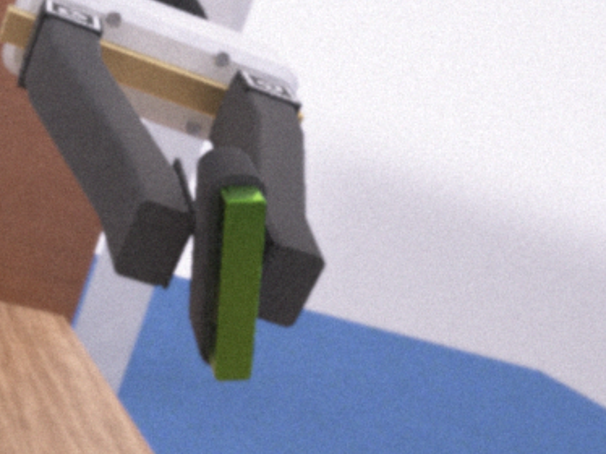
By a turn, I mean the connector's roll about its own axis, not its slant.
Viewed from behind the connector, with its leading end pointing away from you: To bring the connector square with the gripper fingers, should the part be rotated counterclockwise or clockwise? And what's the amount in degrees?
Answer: 20° counterclockwise
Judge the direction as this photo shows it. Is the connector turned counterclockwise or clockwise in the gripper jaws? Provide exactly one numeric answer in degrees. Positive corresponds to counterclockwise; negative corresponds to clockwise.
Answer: 20
